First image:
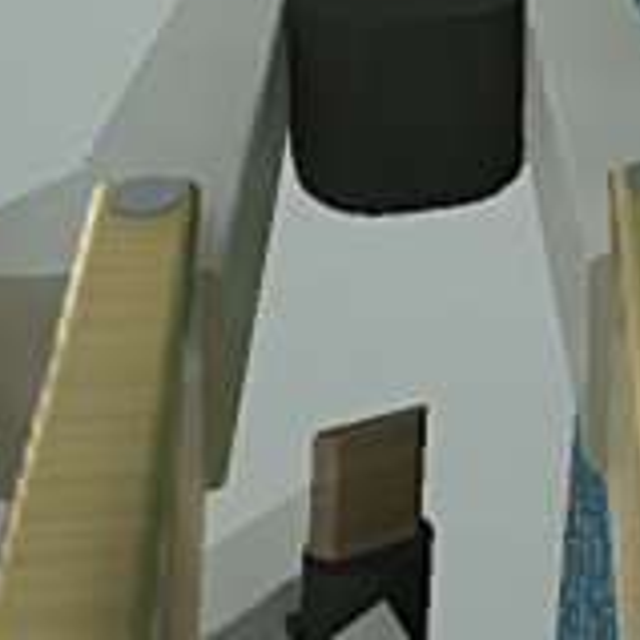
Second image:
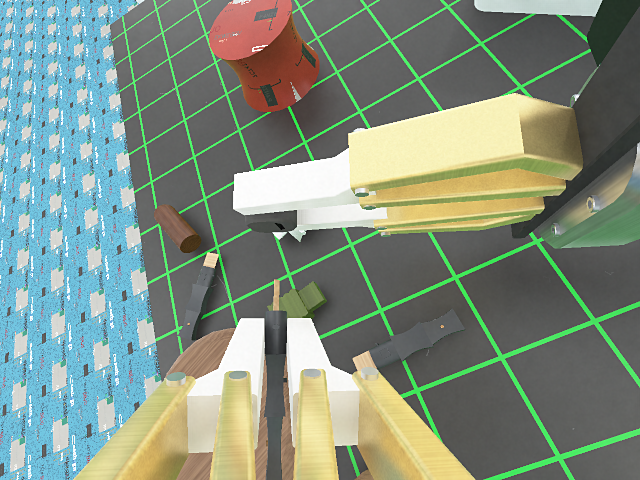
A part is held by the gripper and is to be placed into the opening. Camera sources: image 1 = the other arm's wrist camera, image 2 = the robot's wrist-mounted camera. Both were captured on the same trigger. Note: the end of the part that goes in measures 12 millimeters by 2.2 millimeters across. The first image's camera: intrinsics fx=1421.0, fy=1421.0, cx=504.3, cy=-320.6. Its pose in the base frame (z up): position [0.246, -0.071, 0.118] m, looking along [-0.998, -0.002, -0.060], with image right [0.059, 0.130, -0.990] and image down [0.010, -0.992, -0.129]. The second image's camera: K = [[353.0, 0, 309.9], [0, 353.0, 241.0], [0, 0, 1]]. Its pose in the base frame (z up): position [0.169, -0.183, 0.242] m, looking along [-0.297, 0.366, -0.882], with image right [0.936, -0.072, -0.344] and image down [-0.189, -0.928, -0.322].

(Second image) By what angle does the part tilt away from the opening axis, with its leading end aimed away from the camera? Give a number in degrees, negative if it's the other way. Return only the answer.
4
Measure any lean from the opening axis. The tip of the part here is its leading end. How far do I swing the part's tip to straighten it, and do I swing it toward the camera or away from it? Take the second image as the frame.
4°, toward the camera
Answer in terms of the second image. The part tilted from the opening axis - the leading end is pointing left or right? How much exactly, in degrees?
0°
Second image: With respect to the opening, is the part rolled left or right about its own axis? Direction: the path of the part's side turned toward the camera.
Right
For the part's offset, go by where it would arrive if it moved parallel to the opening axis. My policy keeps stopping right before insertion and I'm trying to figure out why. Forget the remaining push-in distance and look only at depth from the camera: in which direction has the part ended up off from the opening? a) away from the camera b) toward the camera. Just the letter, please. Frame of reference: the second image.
b
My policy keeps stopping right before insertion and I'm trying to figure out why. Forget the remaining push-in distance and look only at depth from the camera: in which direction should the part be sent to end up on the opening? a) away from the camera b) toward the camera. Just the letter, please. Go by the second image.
a
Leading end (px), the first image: (375, 423)
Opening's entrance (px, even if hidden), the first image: (403, 185)
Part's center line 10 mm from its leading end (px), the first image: (370, 520)
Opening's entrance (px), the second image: (280, 226)
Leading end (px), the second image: (276, 281)
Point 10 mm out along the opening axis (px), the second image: (280, 249)
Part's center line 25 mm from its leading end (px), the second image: (275, 344)
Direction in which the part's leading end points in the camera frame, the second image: [-0.01, -0.96, 0.27]
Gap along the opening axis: 24 mm
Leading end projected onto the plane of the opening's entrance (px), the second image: (277, 224)
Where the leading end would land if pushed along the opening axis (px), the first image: (372, 184)
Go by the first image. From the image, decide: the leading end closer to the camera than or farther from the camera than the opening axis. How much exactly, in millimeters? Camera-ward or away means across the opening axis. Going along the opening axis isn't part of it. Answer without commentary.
0 mm
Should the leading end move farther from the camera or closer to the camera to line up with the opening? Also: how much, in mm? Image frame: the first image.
0 mm
